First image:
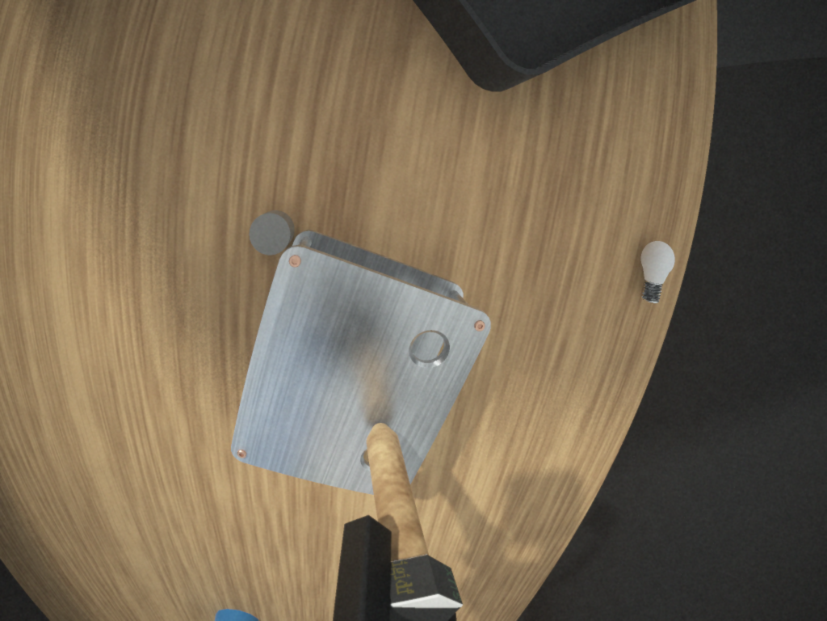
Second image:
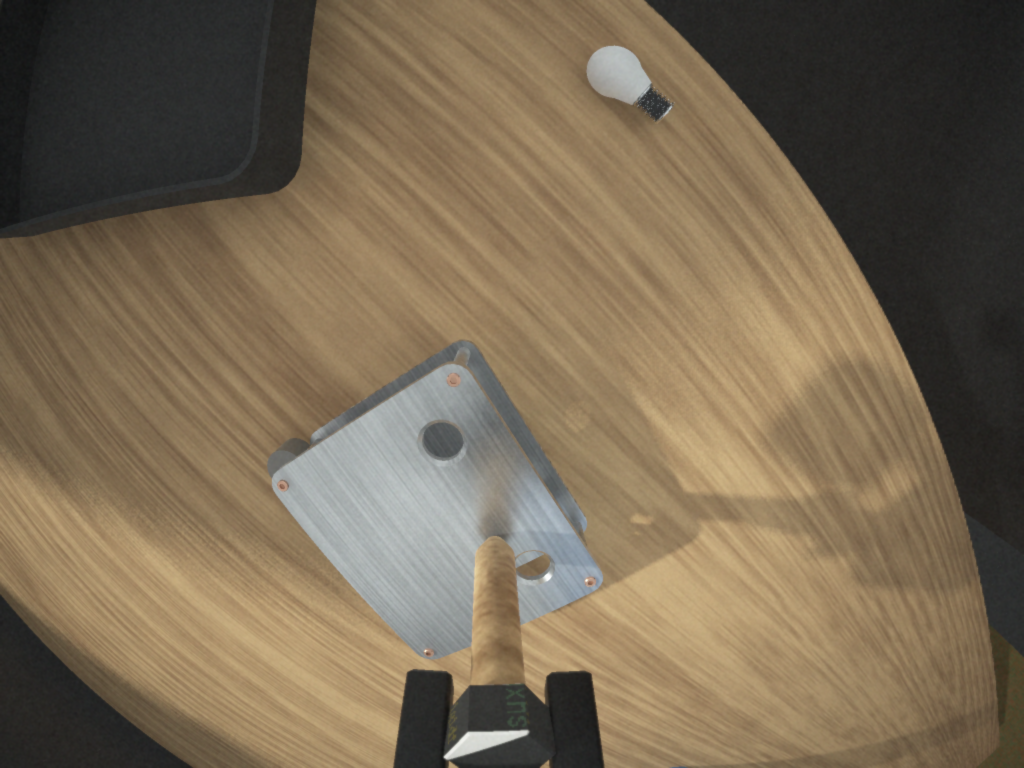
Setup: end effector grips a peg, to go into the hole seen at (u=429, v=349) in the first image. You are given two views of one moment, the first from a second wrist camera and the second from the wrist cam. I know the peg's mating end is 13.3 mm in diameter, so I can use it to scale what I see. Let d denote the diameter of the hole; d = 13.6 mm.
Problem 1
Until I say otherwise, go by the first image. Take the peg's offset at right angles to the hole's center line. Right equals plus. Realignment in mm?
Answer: 28.1 mm

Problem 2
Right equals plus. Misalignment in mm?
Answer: -28.1 mm

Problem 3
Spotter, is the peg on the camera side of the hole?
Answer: No
